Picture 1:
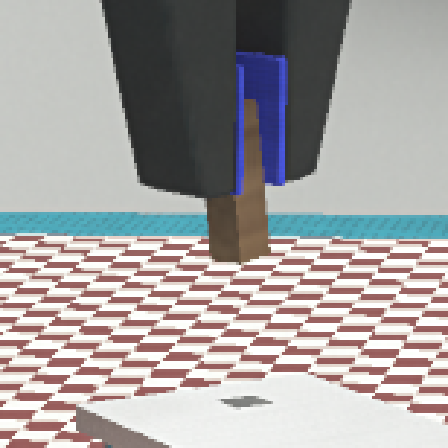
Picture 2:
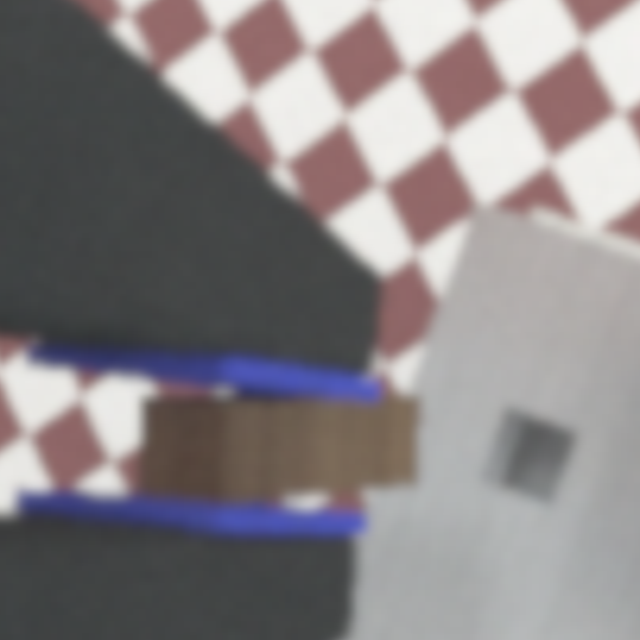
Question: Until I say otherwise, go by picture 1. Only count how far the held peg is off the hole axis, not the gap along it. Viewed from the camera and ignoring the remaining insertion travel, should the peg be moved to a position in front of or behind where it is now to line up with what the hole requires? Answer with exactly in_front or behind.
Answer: in_front
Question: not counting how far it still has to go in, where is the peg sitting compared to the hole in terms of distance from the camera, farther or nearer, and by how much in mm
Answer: farther, 1 mm
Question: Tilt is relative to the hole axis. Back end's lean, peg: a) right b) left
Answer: b
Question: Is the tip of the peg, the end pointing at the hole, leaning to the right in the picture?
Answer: Yes
